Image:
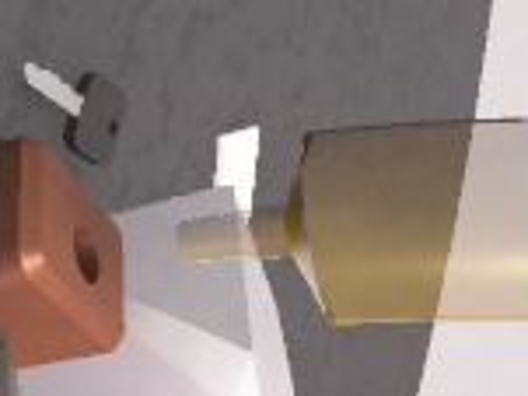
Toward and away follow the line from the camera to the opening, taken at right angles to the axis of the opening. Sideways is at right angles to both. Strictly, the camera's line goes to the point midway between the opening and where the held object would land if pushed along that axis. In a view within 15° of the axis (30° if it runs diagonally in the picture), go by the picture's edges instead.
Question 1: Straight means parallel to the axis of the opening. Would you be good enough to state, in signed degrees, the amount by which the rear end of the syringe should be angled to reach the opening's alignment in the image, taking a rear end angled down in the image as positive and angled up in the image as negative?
-3°

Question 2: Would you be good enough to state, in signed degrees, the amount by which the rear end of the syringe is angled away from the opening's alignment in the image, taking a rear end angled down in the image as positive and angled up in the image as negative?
+3°

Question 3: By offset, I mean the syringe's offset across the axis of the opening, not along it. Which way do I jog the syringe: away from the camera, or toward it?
away

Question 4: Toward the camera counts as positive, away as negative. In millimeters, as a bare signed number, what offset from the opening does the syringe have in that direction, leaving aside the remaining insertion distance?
3.3

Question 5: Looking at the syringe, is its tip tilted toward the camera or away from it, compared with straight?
away

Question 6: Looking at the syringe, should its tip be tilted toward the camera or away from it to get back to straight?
toward
